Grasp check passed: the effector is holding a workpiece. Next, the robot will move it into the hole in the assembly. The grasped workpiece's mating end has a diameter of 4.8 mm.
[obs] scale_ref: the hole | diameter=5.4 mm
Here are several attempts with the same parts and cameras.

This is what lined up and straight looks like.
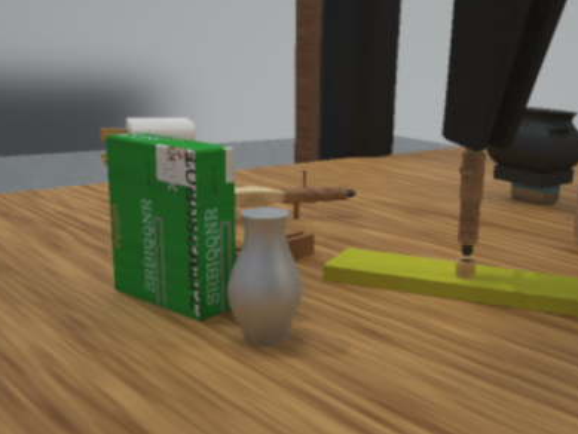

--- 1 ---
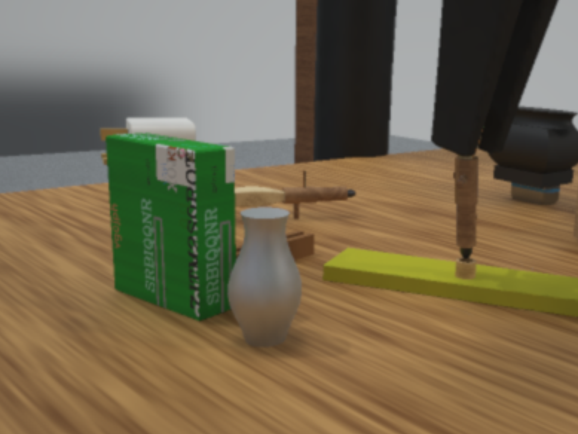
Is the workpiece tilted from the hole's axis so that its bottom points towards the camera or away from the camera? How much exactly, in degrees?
5 deg away

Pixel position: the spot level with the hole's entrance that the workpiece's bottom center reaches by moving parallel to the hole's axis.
x=466, y=258

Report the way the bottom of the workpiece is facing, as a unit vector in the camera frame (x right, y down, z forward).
[0.01, 0.95, 0.32]
